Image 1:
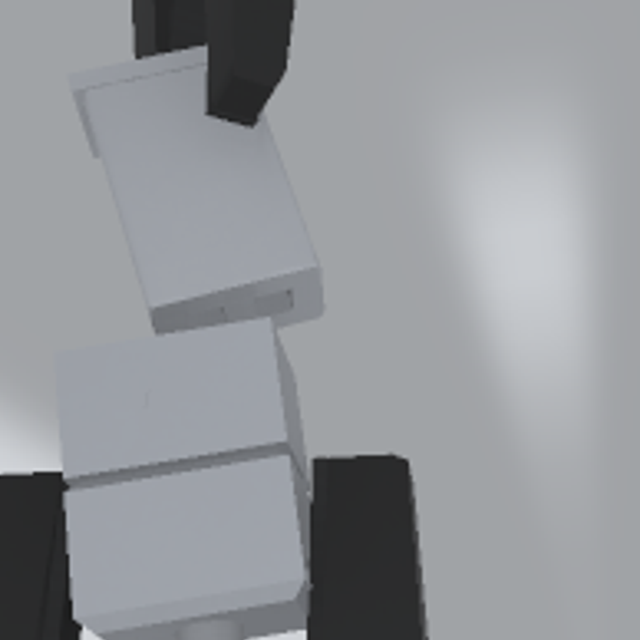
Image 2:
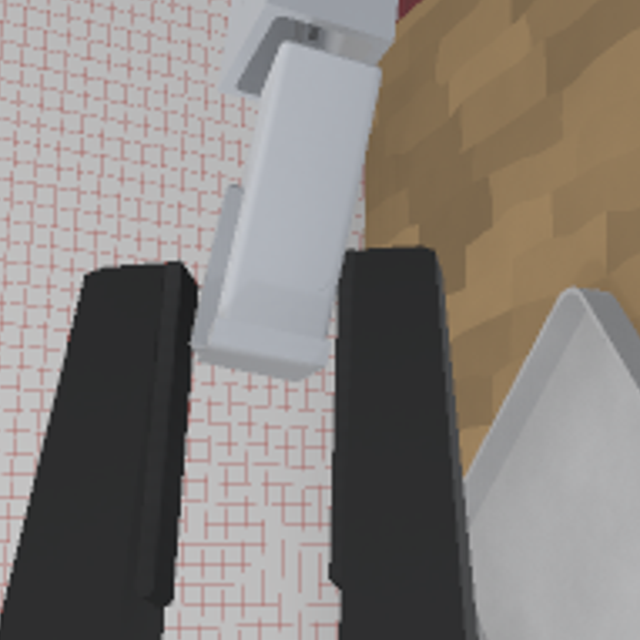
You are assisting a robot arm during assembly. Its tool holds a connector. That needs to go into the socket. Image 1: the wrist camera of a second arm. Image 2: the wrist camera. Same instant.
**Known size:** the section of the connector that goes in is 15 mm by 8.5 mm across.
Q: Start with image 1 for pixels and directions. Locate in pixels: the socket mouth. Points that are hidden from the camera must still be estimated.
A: (180, 365)

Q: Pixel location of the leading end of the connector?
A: (240, 312)

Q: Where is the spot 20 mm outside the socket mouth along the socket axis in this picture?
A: (159, 169)

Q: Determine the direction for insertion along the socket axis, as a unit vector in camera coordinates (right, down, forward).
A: [0.18, 0.94, -0.30]

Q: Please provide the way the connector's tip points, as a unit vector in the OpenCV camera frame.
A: [0.34, 0.88, -0.33]

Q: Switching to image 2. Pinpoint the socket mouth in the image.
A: (301, 67)

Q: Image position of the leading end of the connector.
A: (320, 79)

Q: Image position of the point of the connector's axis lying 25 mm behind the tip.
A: (259, 357)

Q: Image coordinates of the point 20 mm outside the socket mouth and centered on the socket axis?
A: (275, 269)

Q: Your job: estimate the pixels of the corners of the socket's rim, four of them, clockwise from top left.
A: (277, 14), (375, 43), (323, 113), (233, 89)

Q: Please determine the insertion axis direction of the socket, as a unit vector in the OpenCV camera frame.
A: [0.05, -0.95, 0.32]

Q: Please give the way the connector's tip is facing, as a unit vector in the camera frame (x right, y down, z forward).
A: [0.17, -0.97, 0.19]

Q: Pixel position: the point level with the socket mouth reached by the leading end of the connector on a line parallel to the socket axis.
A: (325, 40)

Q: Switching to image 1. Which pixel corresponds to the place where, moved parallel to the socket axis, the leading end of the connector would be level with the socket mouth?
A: (245, 352)

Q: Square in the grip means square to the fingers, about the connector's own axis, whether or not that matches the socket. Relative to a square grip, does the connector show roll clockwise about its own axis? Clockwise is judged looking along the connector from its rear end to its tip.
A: yes

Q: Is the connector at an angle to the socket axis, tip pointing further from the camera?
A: no

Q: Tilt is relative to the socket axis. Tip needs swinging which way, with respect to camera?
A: Away from the camera.

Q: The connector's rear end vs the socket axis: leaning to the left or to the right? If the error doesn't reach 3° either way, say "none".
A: left

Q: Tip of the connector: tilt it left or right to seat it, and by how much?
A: Left by 9°

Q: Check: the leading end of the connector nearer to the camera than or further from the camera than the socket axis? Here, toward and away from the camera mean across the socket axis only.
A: nearer

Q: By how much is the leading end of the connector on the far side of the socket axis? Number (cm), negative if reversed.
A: -0.1

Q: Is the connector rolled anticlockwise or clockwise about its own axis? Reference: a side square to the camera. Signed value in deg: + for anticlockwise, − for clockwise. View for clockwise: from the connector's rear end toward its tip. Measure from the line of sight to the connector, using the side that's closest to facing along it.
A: 4

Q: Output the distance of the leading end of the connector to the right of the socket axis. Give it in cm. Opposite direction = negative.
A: 0.6

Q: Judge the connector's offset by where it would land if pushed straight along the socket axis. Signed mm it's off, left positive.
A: -6 mm

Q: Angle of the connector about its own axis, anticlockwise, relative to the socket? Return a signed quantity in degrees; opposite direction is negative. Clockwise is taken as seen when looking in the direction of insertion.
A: 7

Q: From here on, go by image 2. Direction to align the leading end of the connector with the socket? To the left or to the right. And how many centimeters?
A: left, 0.2 cm

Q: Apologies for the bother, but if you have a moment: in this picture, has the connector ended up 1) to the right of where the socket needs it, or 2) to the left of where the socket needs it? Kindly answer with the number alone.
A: 1

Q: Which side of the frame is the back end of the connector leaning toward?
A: Left

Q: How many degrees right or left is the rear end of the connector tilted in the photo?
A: 5° left.
